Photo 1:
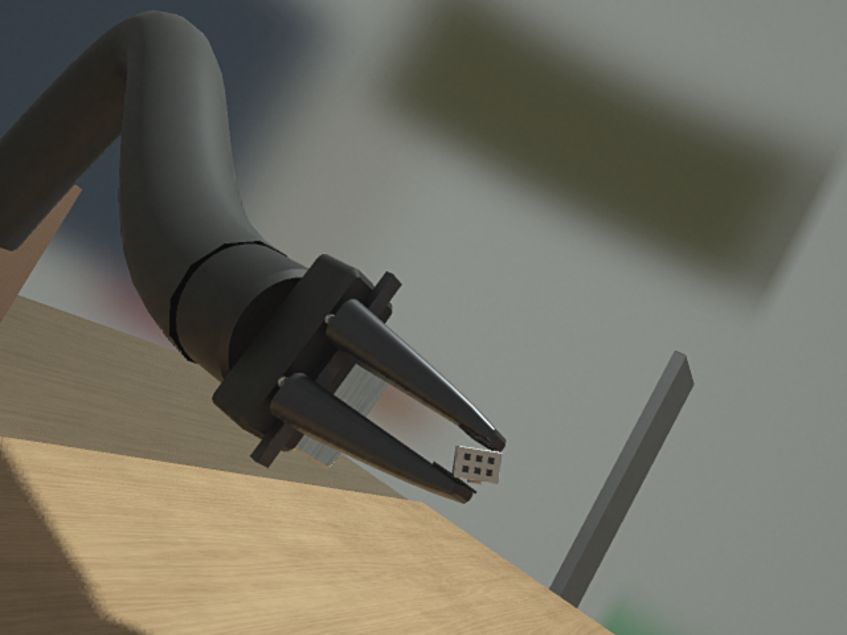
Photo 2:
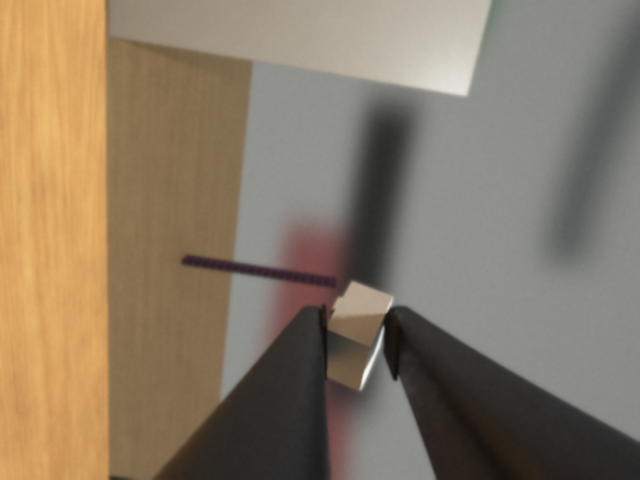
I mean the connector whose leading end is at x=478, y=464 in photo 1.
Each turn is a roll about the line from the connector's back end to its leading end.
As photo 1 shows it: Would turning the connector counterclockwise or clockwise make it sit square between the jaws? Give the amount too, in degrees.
clockwise, 26°
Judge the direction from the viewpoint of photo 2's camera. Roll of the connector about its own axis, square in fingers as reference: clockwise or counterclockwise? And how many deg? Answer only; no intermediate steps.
clockwise, 26°
